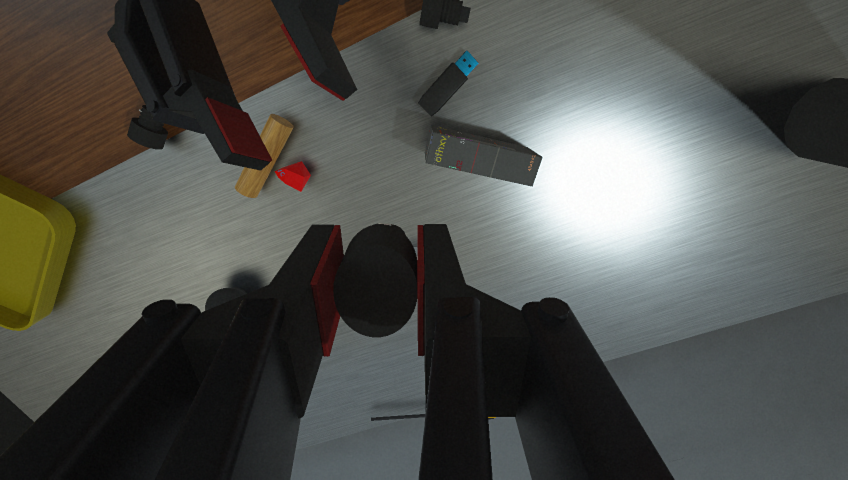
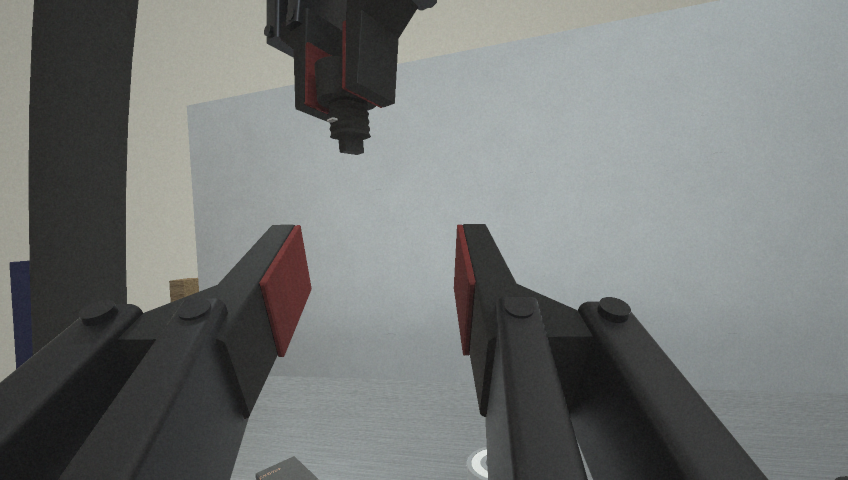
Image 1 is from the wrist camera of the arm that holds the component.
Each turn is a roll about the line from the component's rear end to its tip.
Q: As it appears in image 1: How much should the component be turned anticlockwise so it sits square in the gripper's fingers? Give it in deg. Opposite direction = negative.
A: 5
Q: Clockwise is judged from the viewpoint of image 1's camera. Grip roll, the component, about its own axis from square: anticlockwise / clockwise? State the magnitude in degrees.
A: 5 degrees clockwise
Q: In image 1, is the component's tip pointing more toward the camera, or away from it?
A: away
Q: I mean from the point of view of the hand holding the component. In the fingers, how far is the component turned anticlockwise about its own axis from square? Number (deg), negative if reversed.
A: -5
